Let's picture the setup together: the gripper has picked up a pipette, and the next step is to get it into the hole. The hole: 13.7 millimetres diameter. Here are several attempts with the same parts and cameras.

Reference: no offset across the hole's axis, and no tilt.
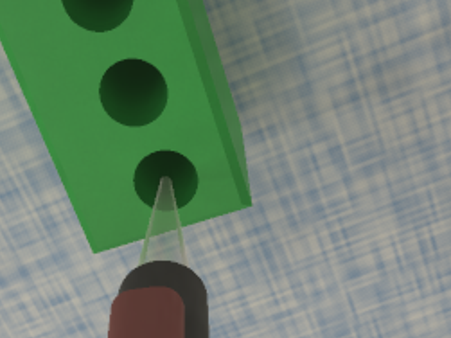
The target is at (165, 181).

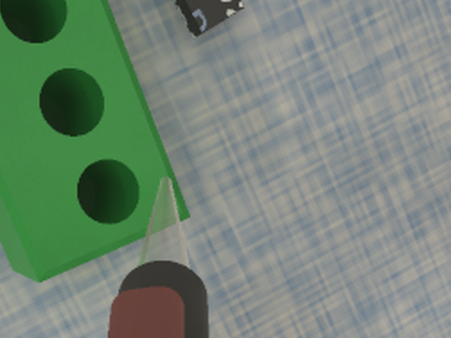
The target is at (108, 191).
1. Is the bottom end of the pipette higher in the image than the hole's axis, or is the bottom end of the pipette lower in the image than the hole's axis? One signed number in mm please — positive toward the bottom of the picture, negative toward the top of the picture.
-2
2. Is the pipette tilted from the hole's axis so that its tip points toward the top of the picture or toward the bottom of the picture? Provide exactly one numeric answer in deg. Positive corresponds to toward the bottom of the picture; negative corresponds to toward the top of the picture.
-26
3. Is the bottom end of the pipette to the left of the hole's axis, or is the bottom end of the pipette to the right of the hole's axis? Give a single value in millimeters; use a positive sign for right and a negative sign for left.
11
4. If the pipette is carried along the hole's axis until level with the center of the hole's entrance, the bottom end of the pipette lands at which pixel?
(157, 182)
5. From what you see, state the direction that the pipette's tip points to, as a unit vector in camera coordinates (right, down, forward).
[-0.02, -0.60, 0.80]
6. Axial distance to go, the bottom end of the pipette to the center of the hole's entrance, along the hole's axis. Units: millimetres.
Hard to tell when looking along the axis: about 0 to 13 mm. A look from the side would help.

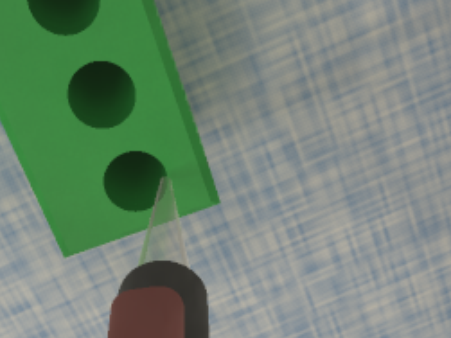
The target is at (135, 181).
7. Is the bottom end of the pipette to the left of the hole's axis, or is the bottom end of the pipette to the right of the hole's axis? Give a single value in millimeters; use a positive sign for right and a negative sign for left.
6
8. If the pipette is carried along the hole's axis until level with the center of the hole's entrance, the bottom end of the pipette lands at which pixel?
(164, 176)
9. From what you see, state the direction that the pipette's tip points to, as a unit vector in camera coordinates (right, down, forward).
[-0.02, -0.60, 0.80]
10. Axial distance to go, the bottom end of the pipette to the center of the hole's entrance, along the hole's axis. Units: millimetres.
3 mm

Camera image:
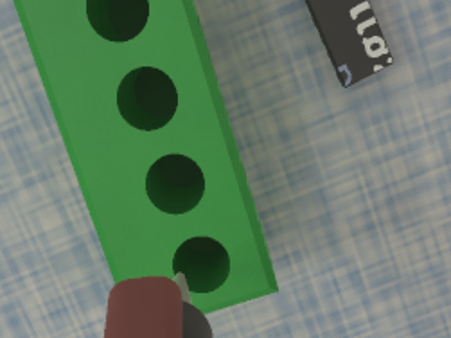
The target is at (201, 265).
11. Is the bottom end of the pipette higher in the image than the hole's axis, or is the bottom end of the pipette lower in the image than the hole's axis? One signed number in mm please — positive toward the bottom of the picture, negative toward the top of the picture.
0
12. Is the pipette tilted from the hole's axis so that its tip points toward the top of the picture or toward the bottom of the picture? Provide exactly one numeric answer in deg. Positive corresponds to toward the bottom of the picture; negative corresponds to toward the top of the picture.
0
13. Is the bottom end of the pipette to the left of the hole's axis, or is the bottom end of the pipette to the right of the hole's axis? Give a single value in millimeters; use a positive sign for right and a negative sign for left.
-5
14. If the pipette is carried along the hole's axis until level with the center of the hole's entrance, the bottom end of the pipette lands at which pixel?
(182, 263)
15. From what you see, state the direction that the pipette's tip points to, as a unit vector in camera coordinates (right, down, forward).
[0.01, -0.35, 0.94]
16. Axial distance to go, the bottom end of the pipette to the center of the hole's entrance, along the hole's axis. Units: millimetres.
Hard to tell when looking along the axis: about 0 to 20 mm. A look from the side would help.

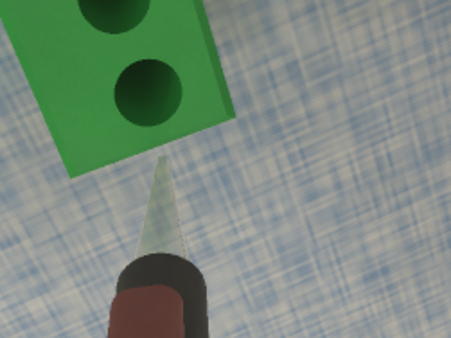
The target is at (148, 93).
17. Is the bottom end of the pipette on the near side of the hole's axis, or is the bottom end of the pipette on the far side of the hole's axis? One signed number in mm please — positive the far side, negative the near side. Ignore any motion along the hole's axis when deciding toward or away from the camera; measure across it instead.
14
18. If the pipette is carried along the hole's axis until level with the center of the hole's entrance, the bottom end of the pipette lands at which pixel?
(162, 158)
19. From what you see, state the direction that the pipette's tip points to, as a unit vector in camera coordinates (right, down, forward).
[-0.03, -0.65, 0.76]
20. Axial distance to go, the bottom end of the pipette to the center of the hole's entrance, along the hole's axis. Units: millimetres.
1 mm
